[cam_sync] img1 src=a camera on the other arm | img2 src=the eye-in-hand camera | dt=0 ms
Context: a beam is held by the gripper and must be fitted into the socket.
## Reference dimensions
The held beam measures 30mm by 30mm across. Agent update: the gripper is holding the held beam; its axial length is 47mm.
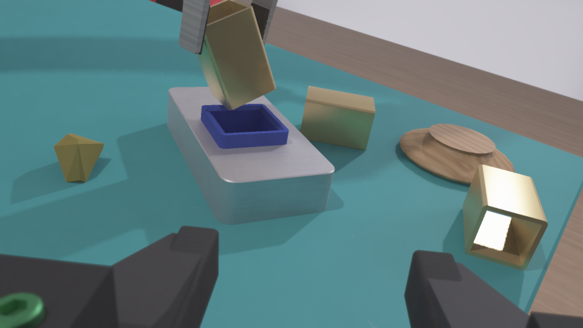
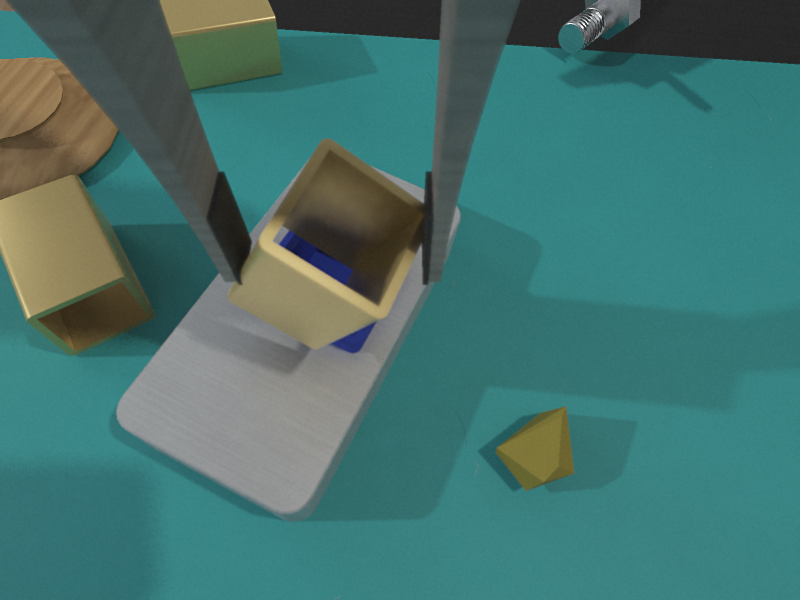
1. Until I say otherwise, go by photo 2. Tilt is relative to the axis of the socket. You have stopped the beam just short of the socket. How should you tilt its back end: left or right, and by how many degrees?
Left, 17.6°
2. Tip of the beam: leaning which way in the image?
Left
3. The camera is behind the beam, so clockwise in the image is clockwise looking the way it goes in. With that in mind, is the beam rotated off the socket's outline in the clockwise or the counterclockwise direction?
It's rotated off in the counterclockwise direction.
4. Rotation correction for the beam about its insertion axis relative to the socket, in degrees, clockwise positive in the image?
+3.9
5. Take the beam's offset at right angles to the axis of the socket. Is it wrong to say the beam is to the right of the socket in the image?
Yes
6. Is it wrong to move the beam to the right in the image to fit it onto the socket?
No
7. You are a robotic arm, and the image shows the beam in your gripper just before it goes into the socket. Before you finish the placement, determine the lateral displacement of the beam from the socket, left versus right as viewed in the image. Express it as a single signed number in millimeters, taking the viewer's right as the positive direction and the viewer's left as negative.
-10 mm
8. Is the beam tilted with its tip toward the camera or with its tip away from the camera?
It's tilted 16.3° with its tip away from the camera.
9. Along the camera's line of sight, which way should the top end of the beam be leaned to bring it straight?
Away from the camera
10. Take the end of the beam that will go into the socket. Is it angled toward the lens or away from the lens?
Away from the lens
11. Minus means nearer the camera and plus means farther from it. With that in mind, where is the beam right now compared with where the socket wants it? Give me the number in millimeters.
-10 mm
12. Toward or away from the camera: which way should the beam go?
Away from the camera
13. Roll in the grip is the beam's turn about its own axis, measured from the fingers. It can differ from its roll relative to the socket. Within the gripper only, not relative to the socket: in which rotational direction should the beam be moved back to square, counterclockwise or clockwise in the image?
Counterclockwise
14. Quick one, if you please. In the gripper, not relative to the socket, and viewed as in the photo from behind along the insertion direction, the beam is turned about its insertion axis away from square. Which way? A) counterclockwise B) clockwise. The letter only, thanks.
B
